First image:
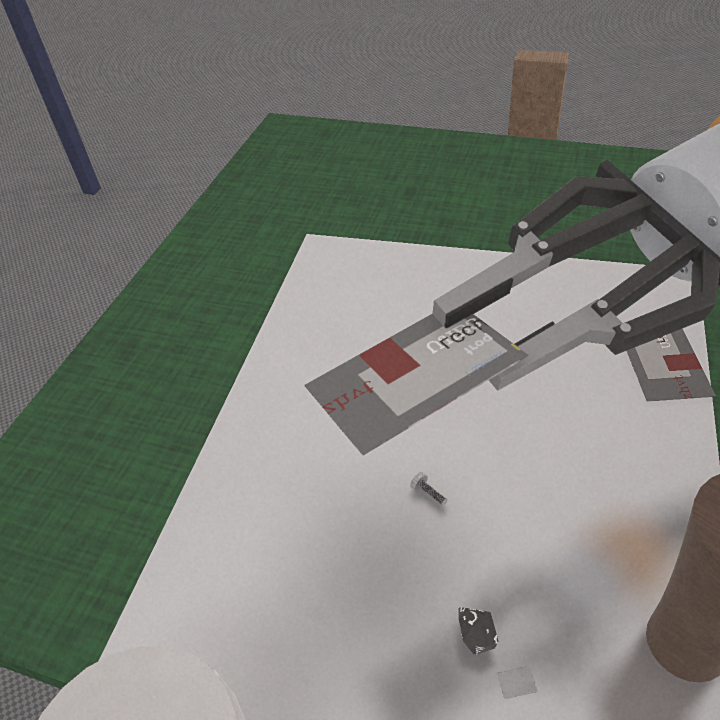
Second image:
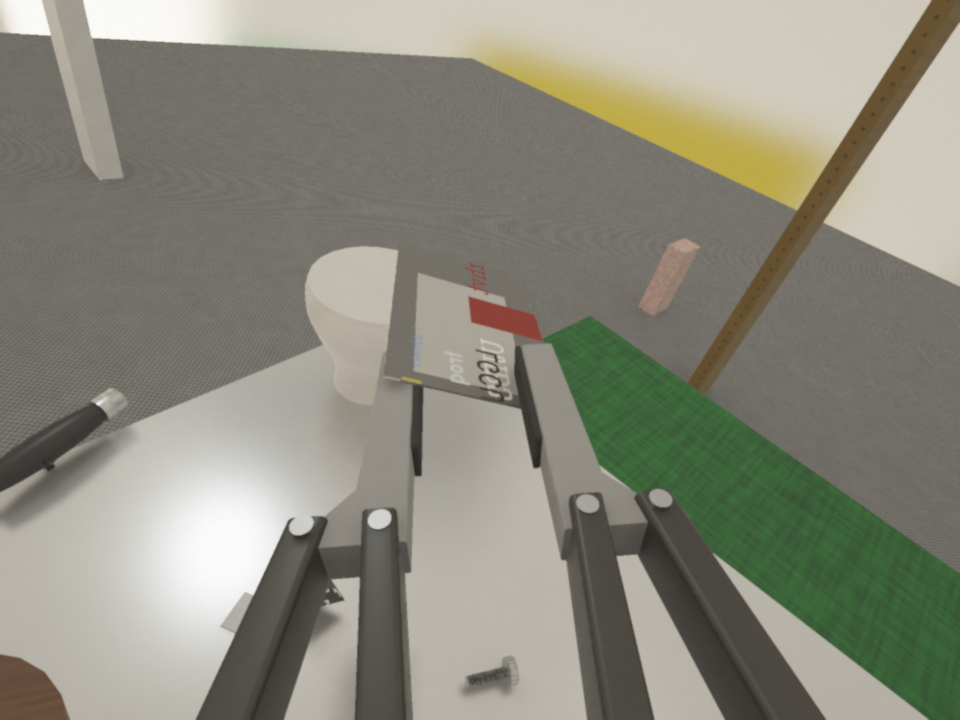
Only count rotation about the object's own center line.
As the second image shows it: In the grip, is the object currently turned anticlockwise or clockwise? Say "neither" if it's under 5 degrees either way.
clockwise
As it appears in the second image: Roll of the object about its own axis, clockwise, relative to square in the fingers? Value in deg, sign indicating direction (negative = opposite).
+21
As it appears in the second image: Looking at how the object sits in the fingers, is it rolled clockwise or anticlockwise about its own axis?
clockwise
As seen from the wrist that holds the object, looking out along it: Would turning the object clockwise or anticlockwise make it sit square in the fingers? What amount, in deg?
anticlockwise, 21 degrees
